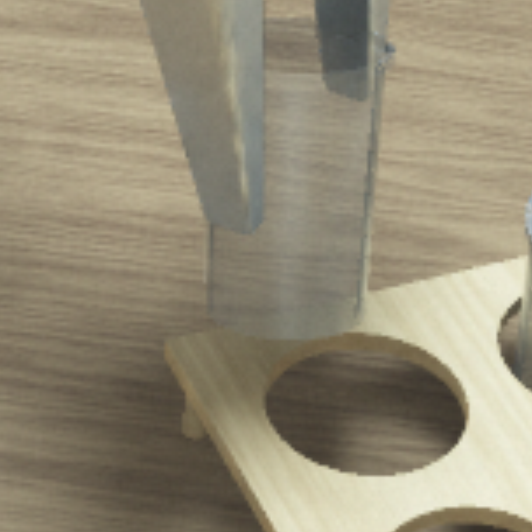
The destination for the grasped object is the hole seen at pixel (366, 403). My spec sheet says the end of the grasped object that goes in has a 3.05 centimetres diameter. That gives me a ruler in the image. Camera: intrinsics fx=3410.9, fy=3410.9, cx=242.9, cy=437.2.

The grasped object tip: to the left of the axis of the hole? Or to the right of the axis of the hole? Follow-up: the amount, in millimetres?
17.6 mm left
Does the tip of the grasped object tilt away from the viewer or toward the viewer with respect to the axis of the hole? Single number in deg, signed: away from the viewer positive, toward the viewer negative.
-20.8
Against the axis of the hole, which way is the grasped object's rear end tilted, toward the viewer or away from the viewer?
away
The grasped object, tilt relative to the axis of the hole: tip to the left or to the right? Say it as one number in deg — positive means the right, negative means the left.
4.1
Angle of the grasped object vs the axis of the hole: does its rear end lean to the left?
yes
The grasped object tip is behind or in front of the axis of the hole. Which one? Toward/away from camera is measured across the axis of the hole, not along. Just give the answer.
behind
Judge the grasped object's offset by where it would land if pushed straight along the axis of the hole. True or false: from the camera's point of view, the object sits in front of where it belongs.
False
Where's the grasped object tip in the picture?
(285, 310)
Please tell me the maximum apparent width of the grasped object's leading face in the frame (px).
158
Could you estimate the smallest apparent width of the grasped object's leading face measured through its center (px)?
57
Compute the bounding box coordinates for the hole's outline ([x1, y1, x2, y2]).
[263, 333, 468, 476]
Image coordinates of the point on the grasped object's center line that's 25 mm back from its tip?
(290, 186)
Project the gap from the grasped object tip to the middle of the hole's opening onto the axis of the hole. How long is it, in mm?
13.4 mm
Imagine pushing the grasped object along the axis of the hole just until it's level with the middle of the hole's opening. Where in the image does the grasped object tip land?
(279, 361)
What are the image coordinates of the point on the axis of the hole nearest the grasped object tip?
(373, 352)
